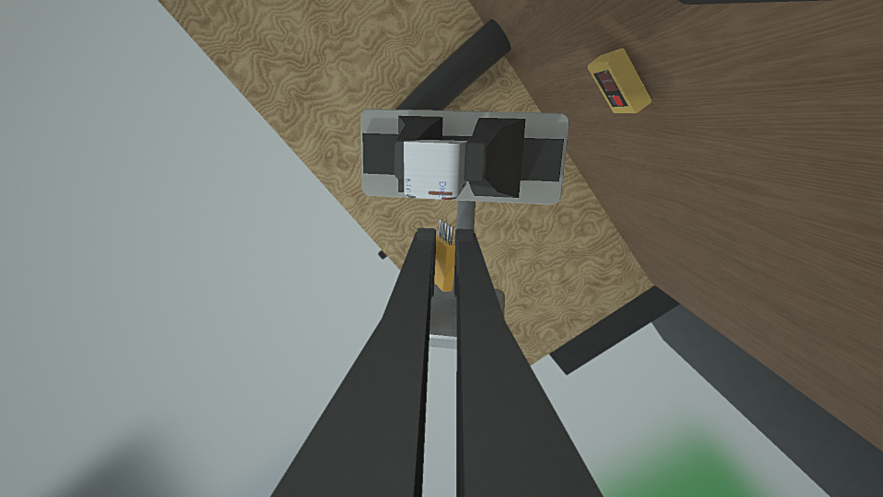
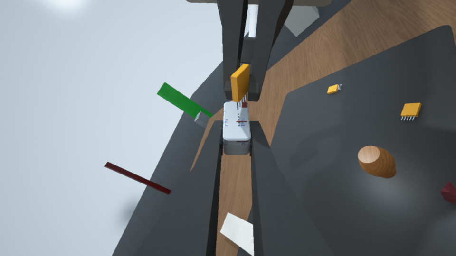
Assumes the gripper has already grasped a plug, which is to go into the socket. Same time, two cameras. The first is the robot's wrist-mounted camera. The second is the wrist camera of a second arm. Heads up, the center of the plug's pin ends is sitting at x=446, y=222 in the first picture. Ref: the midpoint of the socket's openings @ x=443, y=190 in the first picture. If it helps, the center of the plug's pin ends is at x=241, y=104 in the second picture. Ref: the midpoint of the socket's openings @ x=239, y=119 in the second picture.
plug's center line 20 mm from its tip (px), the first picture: x=440, y=277
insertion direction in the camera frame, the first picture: [0.03, -0.95, -0.30]
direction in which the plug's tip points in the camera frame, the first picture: [0.10, -0.96, -0.28]
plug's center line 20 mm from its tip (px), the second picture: x=240, y=74
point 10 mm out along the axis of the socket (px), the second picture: x=239, y=107
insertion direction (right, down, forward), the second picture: [0.02, 0.67, 0.74]
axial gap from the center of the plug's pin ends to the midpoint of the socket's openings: 10.7 mm
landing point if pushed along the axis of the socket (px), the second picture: x=241, y=116
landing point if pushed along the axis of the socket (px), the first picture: x=447, y=191

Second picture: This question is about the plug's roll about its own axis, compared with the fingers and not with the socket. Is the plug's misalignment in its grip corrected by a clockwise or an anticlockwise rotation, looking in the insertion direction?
Anticlockwise

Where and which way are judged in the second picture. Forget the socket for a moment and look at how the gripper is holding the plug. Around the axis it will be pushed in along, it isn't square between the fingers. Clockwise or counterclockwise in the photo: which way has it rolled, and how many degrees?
clockwise, 22 degrees

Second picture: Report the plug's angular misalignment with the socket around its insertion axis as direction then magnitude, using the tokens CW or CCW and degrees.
CW 30

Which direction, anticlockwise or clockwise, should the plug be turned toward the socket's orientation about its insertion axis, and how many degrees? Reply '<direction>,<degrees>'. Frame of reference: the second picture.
anticlockwise,30

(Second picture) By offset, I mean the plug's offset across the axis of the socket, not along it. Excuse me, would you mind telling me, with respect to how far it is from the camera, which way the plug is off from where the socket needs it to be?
Too far from the camera

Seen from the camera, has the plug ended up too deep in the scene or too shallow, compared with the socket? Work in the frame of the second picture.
Too deep

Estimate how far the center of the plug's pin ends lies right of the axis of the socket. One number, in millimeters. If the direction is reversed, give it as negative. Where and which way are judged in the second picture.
1.4

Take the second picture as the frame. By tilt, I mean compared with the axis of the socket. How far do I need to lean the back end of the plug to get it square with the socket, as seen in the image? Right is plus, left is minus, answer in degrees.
4°

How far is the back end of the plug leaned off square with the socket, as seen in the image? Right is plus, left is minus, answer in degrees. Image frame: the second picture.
-4°

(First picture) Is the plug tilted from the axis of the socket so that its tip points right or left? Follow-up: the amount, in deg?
right, 4°

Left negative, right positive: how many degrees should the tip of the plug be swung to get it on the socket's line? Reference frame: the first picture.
-4°
